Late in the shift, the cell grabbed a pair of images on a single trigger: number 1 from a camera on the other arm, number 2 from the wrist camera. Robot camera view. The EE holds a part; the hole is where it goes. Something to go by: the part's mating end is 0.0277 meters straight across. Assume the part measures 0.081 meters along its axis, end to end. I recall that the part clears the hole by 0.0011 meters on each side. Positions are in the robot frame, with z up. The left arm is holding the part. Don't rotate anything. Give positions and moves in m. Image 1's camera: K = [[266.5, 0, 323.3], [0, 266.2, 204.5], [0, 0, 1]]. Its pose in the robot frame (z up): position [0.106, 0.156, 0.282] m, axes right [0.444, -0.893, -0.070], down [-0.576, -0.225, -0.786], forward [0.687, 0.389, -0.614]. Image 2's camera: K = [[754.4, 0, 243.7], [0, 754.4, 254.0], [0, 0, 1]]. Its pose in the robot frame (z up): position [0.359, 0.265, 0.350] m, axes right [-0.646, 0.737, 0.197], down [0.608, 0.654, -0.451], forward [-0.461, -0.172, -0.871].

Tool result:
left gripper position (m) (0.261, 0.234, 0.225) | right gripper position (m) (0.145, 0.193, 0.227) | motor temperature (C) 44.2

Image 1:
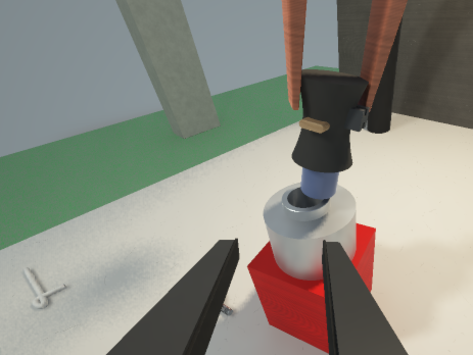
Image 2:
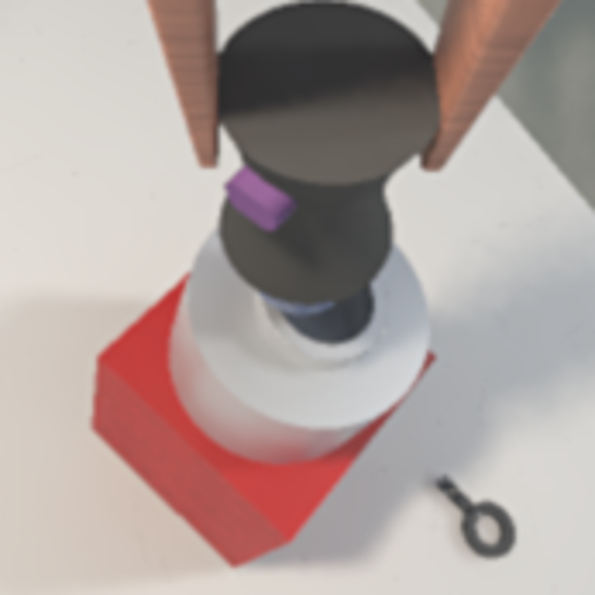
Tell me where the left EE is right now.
(0.261, 0.234, 0.225)

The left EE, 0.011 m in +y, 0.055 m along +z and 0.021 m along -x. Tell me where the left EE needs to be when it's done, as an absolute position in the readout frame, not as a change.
(0.240, 0.245, 0.280)
